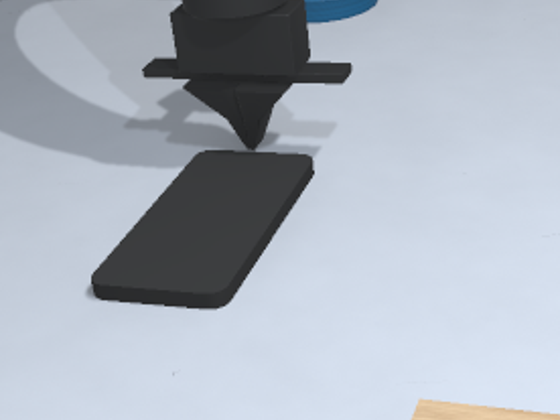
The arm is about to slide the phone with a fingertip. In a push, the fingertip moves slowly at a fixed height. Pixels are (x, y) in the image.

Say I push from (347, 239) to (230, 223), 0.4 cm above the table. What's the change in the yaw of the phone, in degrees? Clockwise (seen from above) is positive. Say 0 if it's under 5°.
0
